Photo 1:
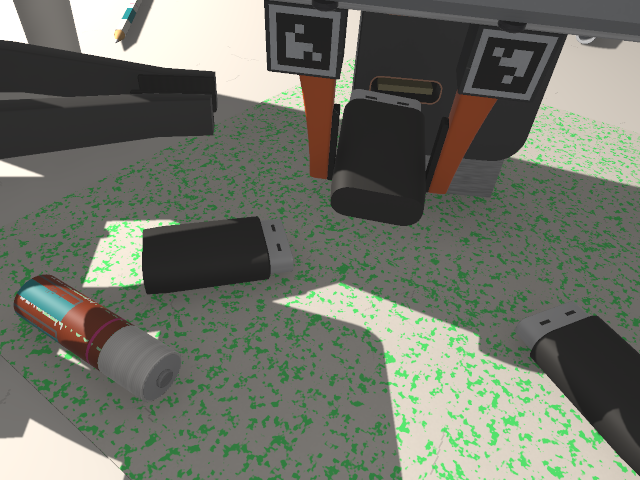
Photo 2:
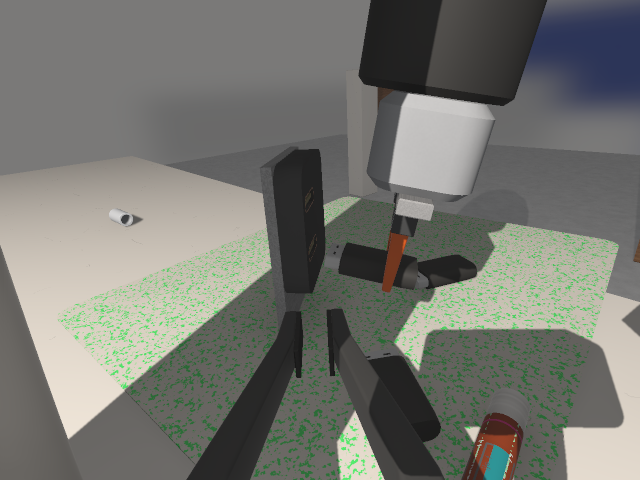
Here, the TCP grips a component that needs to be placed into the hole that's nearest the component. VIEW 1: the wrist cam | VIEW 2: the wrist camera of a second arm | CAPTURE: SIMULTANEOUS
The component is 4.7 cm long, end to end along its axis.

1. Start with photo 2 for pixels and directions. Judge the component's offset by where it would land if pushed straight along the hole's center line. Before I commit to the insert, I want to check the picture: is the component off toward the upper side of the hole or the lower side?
It's off toward the lower side in the picture.
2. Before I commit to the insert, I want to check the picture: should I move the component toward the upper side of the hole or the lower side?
Move it toward the upper side in the picture.
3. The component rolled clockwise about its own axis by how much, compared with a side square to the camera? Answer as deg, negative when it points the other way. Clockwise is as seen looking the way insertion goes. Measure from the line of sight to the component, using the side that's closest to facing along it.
-21.8
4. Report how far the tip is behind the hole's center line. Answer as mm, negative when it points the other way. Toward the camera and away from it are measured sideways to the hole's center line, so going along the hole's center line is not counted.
-6
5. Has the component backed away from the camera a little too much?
No
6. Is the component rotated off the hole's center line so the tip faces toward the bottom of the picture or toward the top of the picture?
Up
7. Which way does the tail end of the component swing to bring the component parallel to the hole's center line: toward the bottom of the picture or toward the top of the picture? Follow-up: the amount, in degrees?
11.6 degrees up
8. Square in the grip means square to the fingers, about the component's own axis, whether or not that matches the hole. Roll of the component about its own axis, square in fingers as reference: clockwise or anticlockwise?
Clockwise
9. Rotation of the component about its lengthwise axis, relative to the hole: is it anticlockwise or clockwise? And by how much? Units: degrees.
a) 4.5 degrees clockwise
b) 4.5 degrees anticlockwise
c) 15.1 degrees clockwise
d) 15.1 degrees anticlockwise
a
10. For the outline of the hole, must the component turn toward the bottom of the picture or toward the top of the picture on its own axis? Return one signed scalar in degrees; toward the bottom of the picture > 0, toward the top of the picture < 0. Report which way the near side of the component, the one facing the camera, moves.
4.5
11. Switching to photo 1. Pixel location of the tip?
[385, 102]
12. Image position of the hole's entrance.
[405, 90]
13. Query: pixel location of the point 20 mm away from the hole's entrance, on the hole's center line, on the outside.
[410, 116]
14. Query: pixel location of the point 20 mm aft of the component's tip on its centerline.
[381, 142]
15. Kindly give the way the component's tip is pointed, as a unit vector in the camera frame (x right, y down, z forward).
[0.13, -0.78, 0.61]
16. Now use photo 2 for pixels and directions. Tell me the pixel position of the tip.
[328, 254]
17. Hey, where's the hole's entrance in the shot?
[312, 247]
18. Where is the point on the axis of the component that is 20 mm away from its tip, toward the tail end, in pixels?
[364, 262]
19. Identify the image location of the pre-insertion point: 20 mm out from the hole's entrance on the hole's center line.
[348, 247]
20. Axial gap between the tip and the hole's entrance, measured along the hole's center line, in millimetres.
10 mm
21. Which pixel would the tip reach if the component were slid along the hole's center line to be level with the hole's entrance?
[310, 254]
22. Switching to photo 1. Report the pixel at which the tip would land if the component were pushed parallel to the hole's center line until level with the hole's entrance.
[384, 90]
